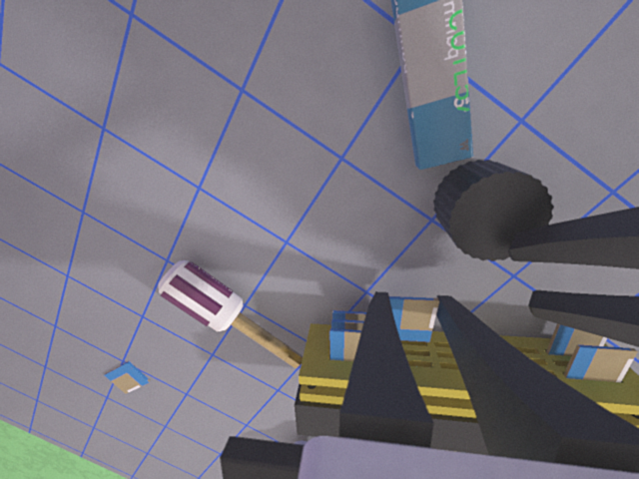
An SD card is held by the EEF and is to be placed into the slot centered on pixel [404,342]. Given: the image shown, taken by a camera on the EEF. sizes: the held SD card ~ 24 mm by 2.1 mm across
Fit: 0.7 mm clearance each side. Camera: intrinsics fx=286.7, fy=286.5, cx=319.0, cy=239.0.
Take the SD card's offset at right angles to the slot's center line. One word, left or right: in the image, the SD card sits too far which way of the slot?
right

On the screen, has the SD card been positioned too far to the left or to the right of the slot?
It has been positioned too far to the right.

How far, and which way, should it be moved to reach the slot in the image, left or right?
1.2 mm left

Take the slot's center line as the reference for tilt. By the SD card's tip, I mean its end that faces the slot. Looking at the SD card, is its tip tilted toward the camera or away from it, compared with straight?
away

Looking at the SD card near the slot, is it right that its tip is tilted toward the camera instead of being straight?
No

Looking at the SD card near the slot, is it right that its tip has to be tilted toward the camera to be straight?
Yes

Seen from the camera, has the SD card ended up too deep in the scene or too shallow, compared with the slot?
Too shallow

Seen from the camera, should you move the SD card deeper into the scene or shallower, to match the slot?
Deeper
